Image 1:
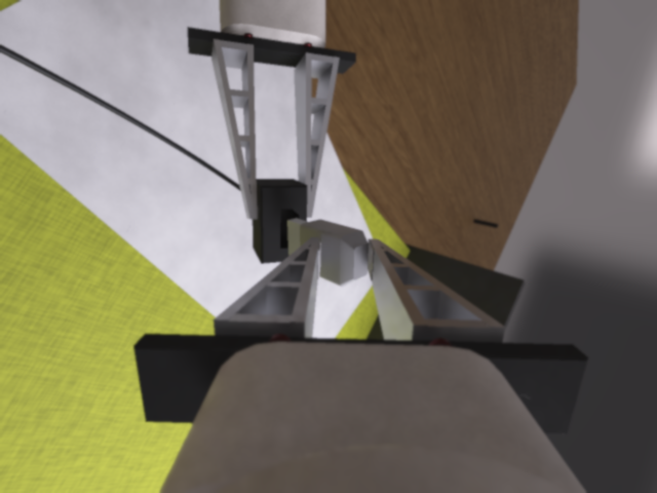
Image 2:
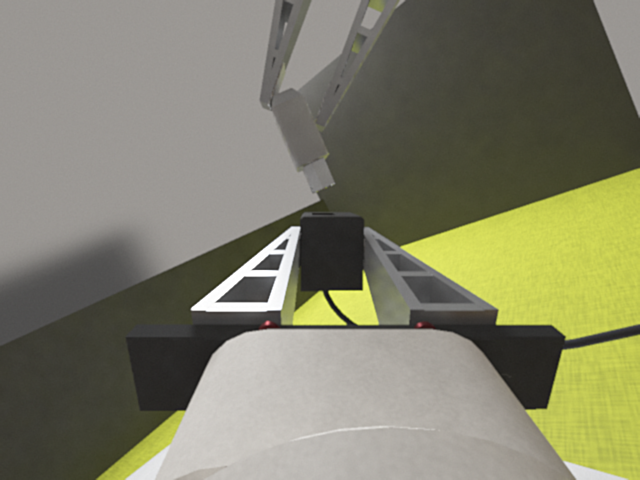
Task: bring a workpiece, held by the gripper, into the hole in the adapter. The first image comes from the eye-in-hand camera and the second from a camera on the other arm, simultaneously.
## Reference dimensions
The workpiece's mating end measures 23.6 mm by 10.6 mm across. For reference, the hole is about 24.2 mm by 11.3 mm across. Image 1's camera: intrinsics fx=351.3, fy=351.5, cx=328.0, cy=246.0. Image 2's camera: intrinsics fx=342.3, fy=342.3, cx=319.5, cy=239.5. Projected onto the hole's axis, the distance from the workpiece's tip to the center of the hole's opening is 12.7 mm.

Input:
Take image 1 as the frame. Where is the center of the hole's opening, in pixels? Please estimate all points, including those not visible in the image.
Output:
(289, 228)

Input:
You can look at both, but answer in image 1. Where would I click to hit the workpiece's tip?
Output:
(295, 238)

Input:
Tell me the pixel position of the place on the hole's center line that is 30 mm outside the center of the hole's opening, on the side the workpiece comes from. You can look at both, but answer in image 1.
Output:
(304, 242)

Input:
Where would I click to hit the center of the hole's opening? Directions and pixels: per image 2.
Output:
(323, 213)

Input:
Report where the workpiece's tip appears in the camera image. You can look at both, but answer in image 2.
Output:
(322, 189)

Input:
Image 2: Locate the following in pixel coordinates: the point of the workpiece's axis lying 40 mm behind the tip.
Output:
(290, 115)

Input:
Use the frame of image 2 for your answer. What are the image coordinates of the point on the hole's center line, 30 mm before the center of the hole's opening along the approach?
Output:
(323, 154)

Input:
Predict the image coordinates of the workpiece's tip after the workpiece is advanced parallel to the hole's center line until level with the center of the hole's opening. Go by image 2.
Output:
(322, 213)

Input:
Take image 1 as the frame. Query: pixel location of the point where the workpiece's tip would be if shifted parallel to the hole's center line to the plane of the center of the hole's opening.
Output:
(289, 233)

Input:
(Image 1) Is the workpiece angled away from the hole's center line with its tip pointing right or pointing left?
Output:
Left

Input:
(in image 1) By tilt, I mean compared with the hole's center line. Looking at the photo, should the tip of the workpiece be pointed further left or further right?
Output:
It should be pointed further right.

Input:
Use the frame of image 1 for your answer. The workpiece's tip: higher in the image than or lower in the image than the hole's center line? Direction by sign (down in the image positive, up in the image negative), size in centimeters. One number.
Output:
+0.26

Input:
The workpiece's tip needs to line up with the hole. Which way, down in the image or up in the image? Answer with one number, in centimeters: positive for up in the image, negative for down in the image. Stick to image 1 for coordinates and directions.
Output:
+0.26

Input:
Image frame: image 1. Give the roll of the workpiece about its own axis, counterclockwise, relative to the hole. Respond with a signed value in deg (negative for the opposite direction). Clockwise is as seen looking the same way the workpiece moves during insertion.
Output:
+3

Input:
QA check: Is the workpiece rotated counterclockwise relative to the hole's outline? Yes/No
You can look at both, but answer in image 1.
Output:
Yes
